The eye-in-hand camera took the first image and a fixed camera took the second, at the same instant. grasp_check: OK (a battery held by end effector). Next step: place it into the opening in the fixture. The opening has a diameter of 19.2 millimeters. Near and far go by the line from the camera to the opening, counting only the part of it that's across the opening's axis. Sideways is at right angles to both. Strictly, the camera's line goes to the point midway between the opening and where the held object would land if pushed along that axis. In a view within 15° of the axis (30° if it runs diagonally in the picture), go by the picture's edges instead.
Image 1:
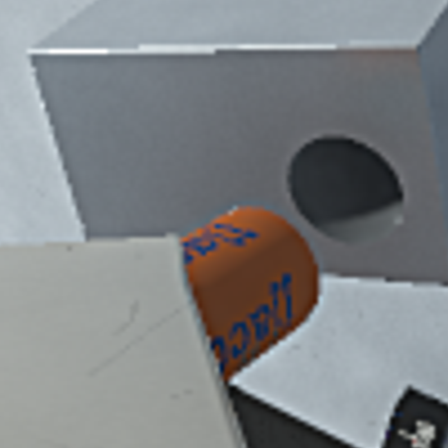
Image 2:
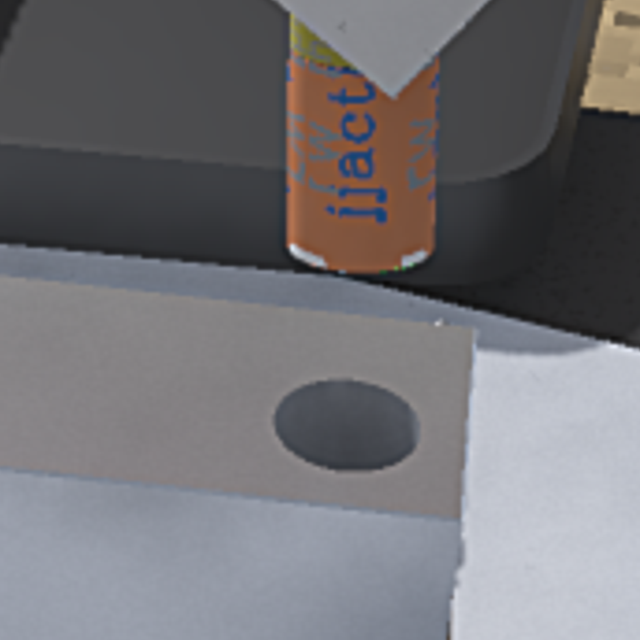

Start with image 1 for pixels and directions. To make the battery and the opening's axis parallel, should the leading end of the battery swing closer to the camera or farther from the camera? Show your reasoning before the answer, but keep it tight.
Leading end at [262, 270]
10 mm back along its center line: [221, 297]
If it were straight, that would be at [229, 313]
The difference has a component of 6.0 px closer to the camera
At about 5.33 px/mm, that's 6.0 / 5.33 = 1.1 mm
Its rear end leans asin(1.1 / 10) = 6° that way, so its leading end points farther from the camera
Answer: closer
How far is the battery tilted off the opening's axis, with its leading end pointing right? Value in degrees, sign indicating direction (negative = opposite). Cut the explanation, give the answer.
12
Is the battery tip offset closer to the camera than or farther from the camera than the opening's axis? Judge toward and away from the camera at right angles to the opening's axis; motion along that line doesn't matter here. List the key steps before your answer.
Image 1: leading end at [262, 270], opening at [344, 191]
Image 2: leading end at [360, 246], opening at [347, 425]
Let g be the gap along the axis, d the offset away from image 1's camera, and s the offset to the right in image 1
s ≈ -2.8 mm
In image 1 it looks 15.0 mm out along the axis: 0.63 g + 0.78 d + 0.01 s = 15.0
In image 2 it looks 22.6 mm out along the axis: 0.78 g - 0.48 d - 0.4 s = 22.6
Solving: g = 26.3 mm, d = -2.0 mm
Answer: closer
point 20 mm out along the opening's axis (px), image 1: [292, 264]
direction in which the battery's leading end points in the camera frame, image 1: [0.67, -0.23, 0.70]
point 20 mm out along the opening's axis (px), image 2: [361, 302]
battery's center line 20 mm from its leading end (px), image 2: [363, 96]
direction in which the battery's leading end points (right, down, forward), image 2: [0.01, 0.88, 0.47]
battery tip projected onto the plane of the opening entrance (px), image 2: [342, 409]
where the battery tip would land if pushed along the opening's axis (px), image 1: [335, 173]
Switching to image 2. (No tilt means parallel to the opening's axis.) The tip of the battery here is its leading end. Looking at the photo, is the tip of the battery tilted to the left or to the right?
To the right.
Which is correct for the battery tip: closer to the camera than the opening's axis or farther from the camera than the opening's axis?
farther
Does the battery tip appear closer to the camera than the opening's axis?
no
